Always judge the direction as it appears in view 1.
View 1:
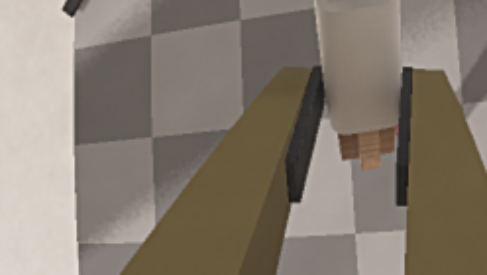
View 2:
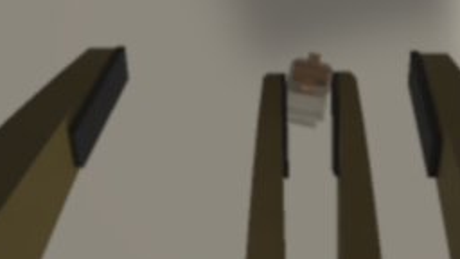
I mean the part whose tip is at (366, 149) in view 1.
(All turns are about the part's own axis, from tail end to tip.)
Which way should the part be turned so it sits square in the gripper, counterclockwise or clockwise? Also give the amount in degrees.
14 deg clockwise

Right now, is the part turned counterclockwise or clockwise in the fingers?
counterclockwise

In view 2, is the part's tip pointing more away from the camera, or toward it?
toward
